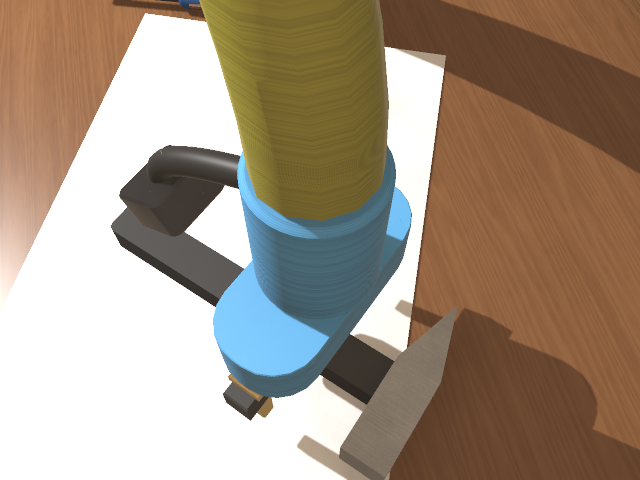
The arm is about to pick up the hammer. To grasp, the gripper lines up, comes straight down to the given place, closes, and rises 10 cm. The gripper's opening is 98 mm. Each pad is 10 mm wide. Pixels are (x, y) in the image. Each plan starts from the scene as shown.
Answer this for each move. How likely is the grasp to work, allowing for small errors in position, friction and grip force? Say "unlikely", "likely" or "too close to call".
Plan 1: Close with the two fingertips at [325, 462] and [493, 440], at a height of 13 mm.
unlikely
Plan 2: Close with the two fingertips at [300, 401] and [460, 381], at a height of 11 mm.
too close to call
